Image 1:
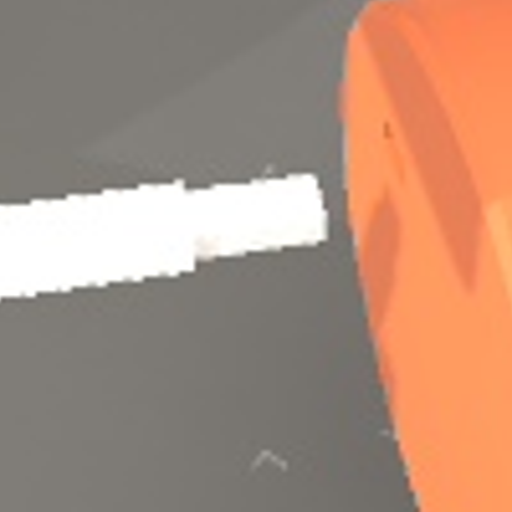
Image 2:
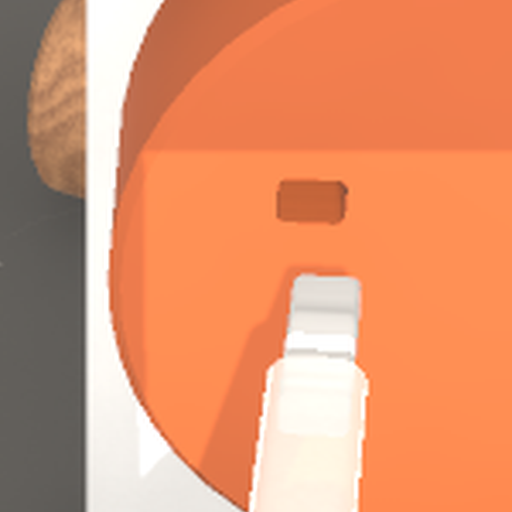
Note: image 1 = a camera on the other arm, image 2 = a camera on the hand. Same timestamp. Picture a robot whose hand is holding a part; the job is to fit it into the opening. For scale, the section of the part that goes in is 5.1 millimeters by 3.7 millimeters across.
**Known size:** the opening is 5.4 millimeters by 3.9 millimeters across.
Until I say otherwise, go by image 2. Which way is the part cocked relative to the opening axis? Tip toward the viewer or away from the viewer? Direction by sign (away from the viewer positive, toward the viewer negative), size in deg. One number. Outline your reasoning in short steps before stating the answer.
Tip at (327, 295)
20 mm back along its center line: (308, 466)
If it were straight, that would be at (333, 470)
The difference has a component of 3.5 px toward the viewer
At about 10.99 px/mm, that's 3.5 / 10.99 = 0.3 mm
Its rear end leans asin(0.3 / 20) = 1° that way, so its tip points away from the viewer
Answer: 1
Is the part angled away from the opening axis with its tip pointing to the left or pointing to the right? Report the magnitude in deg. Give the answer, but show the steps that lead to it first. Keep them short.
Tip at (327, 295)
20 mm back along its center line: (308, 466)
If it were straight, that would be at (333, 470)
The difference has a component of 25.1 px to the left
At about 14.47 px/mm, that's 25.1 / 14.47 = 1.7 mm
Its rear end leans asin(1.7 / 20) = 5° that way, so its tip points to the right
Answer: 5 degrees right
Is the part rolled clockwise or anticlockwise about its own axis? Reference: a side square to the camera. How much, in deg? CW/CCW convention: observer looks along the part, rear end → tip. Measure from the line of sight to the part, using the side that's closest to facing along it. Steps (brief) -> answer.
Across its tip, its midline runs from (293, 293) to (360, 297)
Square to the camera, that would run from (293, 291) to (360, 299)
So it's rolled about 4° anticlockwise
Answer: 4 degrees anticlockwise
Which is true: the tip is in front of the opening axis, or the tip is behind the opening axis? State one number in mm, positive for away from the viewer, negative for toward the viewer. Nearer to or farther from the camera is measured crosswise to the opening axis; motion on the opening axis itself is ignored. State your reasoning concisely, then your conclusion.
Image 2: tip at (327, 295), opening at (311, 201)
Image 1: tip at (319, 207), opening at (394, 153)
Let g be the gap along the axis, d the offset away from image 2's camera, and s the offset to the right in image 2
s ≈ 0.9 mm
In image 2 it looks 6.9 mm out along the axis: 0.56 g + 0.83 d = 6.9
In image 1 it looks 7.2 mm out along the axis: 0.98 g + 0.16 d - 0.13 s = 7.2
Solving: g = 6.9 mm, d = 3.7 mm
Answer: 3.7
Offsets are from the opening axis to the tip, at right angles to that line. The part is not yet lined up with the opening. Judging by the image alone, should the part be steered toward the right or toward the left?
Toward the left
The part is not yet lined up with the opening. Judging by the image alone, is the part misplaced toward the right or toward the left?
Toward the right
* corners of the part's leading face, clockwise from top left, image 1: (313, 170), (325, 217), (325, 244), (313, 197)
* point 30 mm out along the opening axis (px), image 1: (48, 229)
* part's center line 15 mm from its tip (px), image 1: (144, 232)
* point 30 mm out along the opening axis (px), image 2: (319, 459)
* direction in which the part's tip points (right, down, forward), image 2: [0.09, -0.73, 0.68]
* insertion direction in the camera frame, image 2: [0.00, -0.74, 0.67]
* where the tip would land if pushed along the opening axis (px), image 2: (325, 242)
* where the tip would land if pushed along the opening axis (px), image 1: (397, 190)
